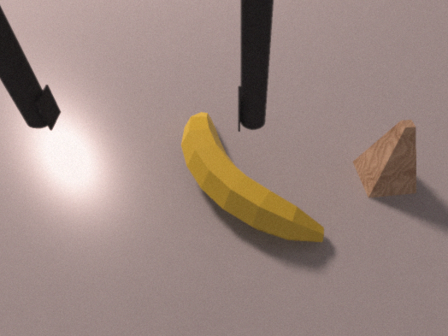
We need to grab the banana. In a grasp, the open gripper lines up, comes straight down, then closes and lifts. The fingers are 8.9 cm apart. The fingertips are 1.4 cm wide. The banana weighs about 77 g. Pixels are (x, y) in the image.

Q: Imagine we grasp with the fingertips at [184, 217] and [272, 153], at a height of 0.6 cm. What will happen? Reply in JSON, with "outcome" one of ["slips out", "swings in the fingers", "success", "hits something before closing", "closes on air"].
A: {"outcome": "success"}
